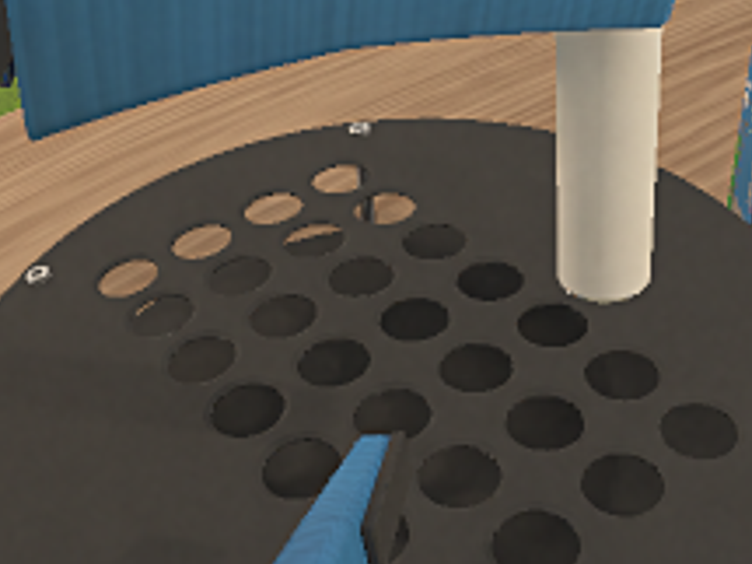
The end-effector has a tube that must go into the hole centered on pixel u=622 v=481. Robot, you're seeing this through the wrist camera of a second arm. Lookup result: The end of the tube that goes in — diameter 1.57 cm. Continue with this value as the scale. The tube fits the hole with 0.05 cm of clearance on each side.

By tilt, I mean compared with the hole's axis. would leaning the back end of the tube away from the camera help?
no
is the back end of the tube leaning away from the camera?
yes
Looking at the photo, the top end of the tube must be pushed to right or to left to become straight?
right
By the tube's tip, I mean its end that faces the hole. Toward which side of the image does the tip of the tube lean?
Right
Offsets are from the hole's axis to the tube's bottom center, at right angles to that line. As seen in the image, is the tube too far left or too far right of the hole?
Too far left
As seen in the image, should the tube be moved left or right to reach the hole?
Right
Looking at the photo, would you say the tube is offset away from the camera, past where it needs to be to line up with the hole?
Yes
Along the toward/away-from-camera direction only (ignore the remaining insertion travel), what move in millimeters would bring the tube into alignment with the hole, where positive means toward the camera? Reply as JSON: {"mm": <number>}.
{"mm": 7.4}
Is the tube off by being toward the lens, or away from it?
Away from the lens, 7.4 mm.
